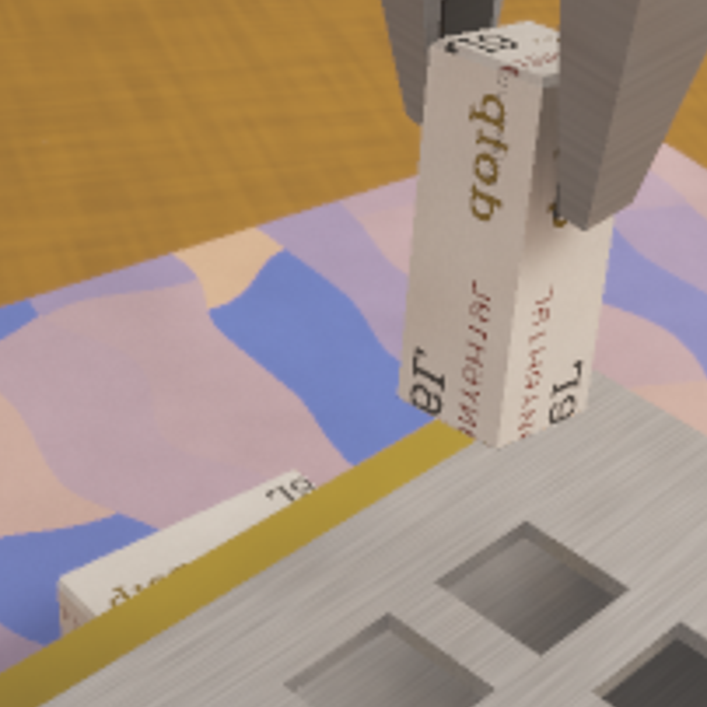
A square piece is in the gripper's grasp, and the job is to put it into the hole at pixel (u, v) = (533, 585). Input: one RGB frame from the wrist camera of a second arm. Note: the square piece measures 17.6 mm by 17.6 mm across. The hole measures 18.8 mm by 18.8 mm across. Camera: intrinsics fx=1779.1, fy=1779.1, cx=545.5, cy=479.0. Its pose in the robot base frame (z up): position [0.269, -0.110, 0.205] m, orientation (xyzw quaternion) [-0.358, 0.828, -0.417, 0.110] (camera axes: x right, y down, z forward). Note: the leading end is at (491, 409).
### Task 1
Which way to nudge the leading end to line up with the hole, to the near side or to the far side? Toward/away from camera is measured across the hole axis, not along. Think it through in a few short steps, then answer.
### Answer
Leading end at (491, 409), hole at (533, 585)
Gap along the axis ≈ 19.4 mm
Pushed straight in, it lands at (477, 520)
Its miss has a component of 57.2 px to the far side
Scale that way ≈ 4.86 px/mm
Offset = 57.2 / 4.86 = 11.8 mm
=> near side

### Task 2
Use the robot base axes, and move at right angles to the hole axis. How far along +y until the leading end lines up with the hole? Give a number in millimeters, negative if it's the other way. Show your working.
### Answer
Move right ≈ 8.7 mm, along [-0.77, -0.64, 0.00]
Move to the far side ≈ -11.8 mm, along [0.64, -0.77, 0.00]
y: 8.7 × -0.64 + -11.8 × -0.77 = 3.5 mm
=> 3.5

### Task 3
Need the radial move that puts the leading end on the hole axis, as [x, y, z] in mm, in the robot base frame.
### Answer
[-14.2, 3.6, 0.0]

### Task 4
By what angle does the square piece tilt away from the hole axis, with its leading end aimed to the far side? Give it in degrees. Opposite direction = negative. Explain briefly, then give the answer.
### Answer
Leading end at (491, 409)
30 mm back along its center line: (517, 195)
If it were straight, that would be at (515, 213)
The difference has a component of 20.3 px to the far side
At about 4.17 px/mm, that's 20.3 / 4.17 = 4.9 mm
Its upper end leans asin(4.9 / 30) = 9° that way, so its leading end points to the near side
=> -9

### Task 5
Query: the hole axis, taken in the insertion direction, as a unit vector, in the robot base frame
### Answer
[0.00, 0.00, -1.00]

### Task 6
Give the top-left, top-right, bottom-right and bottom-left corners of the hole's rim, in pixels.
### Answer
(433, 582), (526, 520), (630, 588), (540, 656)

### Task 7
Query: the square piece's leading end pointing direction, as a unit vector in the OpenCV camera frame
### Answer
[-0.12, 0.86, 0.49]
